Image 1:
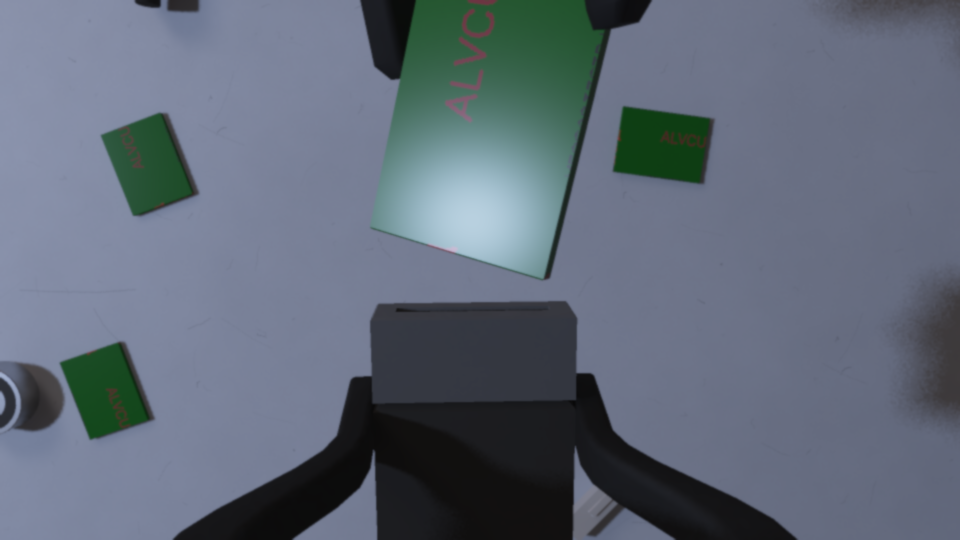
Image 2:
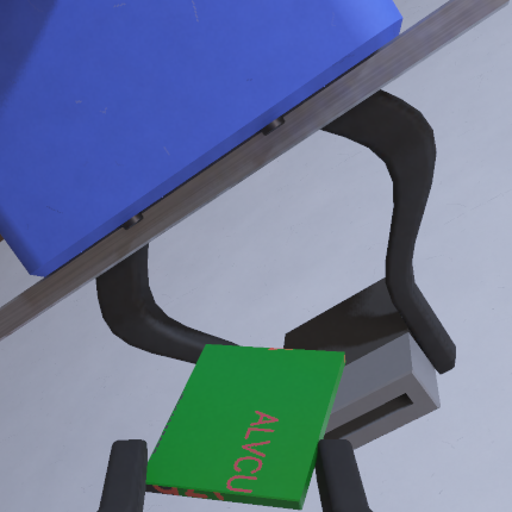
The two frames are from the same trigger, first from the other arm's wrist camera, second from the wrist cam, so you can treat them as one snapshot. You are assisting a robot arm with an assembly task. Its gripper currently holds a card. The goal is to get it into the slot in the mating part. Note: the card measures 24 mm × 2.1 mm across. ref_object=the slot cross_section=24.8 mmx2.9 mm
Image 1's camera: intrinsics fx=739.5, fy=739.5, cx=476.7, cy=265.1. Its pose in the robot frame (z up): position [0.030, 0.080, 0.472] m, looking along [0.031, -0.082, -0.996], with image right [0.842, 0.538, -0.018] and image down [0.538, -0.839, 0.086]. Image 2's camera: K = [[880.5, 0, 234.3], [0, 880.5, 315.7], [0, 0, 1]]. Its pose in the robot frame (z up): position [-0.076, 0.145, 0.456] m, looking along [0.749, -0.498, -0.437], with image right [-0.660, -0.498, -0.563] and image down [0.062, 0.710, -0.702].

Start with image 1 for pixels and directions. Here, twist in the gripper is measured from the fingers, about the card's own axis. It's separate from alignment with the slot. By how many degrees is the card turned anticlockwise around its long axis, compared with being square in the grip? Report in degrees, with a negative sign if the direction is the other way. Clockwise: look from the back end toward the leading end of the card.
11

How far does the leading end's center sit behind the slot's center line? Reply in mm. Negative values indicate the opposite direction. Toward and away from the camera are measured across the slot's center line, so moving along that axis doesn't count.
-28

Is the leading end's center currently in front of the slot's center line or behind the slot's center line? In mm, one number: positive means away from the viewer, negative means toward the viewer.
-28

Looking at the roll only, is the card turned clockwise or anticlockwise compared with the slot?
clockwise

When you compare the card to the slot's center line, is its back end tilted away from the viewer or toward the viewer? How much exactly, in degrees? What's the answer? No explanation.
1° away

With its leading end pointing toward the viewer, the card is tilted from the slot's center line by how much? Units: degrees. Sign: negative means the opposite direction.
1

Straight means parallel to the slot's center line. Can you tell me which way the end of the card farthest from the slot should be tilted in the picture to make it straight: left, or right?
Left

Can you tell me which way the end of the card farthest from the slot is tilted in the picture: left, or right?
Right

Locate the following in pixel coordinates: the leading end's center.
x=455, y=252

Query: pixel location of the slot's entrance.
x=473, y=308

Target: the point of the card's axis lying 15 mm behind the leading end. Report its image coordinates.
x=483, y=128

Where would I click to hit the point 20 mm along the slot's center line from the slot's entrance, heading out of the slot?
x=472, y=184

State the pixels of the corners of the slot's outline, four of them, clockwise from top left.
x=396, y=307, x=548, y=305, x=550, y=310, x=395, y=312

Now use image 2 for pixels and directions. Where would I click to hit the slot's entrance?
x=353, y=426

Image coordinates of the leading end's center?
x=274, y=352

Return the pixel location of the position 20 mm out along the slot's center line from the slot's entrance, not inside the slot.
x=353, y=495

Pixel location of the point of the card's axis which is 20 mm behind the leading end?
x=241, y=436

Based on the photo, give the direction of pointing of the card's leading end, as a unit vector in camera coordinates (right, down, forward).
[0.28, -0.60, 0.75]

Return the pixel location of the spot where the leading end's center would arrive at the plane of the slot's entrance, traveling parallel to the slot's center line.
x=280, y=311

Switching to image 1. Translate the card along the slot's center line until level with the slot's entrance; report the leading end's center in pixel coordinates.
x=456, y=364

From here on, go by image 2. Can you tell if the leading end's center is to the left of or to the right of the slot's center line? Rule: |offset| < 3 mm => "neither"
left

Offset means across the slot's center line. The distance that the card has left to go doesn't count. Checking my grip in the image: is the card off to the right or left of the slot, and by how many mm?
Left, 15 mm
